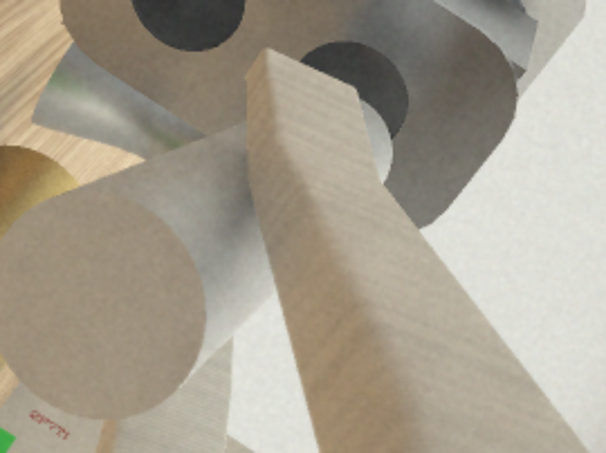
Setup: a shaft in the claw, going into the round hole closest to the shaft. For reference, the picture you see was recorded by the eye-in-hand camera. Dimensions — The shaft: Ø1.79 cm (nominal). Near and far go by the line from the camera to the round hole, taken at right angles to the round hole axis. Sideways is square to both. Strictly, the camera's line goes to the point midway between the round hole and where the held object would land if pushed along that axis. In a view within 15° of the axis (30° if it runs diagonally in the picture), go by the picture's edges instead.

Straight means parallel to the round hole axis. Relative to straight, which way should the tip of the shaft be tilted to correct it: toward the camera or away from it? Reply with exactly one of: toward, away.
toward
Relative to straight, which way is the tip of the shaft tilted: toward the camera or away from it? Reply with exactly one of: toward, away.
away
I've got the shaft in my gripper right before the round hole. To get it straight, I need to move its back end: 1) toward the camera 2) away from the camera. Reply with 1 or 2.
2
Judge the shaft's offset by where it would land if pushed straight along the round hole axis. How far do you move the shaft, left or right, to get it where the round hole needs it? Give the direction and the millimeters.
1.7 mm left
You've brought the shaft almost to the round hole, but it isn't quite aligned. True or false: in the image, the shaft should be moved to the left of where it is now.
True
